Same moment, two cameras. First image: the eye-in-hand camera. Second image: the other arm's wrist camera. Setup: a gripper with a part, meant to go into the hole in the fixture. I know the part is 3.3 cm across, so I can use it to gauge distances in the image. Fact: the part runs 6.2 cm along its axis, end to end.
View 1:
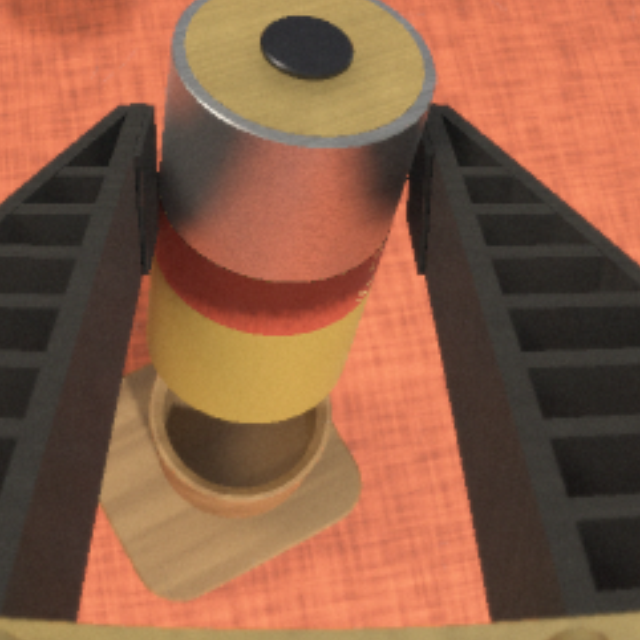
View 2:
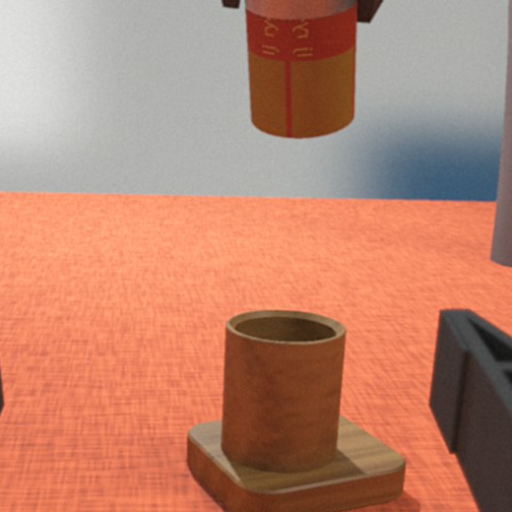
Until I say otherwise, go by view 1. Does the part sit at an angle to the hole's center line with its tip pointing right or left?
Left

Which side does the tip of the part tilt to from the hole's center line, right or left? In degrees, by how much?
4 degrees left

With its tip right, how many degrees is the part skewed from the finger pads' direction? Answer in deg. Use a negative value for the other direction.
-8

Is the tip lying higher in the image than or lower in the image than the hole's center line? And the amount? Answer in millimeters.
0.7 mm lower

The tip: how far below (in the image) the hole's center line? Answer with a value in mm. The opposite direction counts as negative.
0.7

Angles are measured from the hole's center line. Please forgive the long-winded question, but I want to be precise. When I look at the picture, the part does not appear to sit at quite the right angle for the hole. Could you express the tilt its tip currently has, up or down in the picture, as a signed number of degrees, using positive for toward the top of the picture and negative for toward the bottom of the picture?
-21°

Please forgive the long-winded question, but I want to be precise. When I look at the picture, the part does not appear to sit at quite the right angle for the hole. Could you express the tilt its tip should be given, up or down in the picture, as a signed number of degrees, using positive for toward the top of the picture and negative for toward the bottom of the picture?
+21°
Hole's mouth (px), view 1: (240, 410)
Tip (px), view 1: (247, 338)
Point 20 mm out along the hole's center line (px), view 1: (243, 393)
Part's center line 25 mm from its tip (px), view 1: (267, 240)
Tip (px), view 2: (302, 116)
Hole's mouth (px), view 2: (285, 325)
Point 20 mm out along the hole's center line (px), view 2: (289, 267)
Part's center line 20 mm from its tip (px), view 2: (301, 54)
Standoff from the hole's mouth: 69.2 mm
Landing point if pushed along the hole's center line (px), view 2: (289, 324)
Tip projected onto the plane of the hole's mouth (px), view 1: (234, 413)
